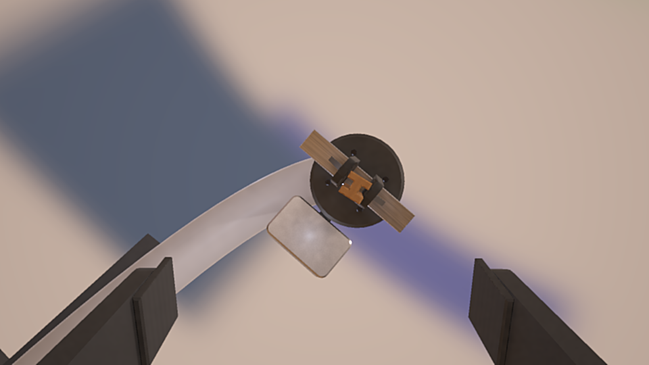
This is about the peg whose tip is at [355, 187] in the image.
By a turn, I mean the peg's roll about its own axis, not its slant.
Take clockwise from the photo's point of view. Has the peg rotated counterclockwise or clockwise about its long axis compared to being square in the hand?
Counterclockwise
